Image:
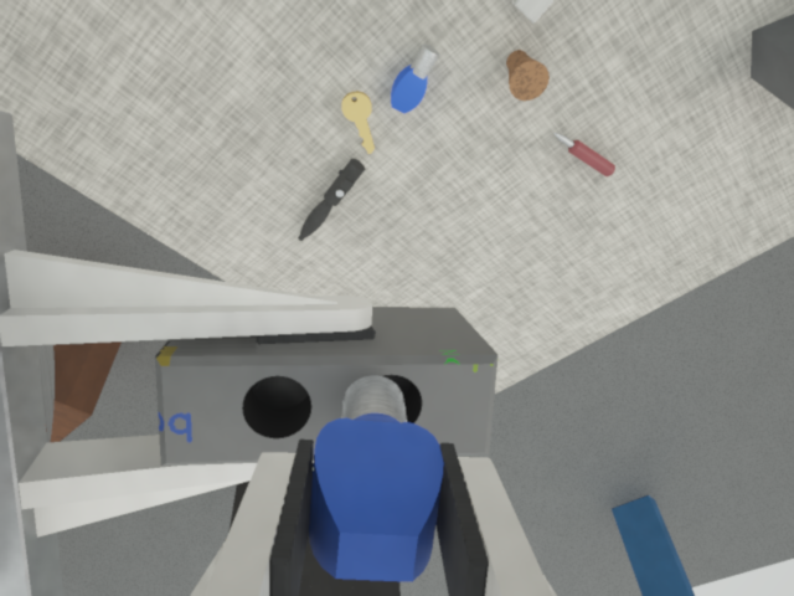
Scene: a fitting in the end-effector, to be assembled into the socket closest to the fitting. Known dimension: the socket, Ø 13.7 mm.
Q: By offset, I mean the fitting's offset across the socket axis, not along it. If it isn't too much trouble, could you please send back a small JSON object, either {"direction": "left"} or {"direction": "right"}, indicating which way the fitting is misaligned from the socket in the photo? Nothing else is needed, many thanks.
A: {"direction": "left"}
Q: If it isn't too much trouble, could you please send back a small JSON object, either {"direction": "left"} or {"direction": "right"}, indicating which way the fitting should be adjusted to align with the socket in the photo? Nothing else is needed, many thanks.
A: {"direction": "right"}
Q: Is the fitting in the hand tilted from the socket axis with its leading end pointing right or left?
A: Right
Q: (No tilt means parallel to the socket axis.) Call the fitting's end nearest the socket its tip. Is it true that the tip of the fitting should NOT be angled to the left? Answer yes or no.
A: no
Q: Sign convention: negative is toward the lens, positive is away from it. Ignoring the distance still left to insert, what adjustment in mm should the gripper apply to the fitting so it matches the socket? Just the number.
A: 1.9
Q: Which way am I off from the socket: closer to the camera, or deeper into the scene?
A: Closer to the camera.
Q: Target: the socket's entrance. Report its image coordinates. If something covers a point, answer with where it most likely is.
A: (389, 405)
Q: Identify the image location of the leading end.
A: (373, 402)
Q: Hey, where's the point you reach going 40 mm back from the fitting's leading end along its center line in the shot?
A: (376, 537)
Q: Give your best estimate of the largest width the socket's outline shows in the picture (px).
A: 66 px
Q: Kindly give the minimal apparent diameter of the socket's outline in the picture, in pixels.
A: 60 px
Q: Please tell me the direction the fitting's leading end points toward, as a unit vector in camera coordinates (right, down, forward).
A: [-0.06, -0.23, 0.97]
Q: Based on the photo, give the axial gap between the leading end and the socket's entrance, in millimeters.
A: 0.6 mm
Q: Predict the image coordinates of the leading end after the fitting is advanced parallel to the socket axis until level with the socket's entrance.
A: (373, 401)
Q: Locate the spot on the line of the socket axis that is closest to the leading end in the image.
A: (390, 406)
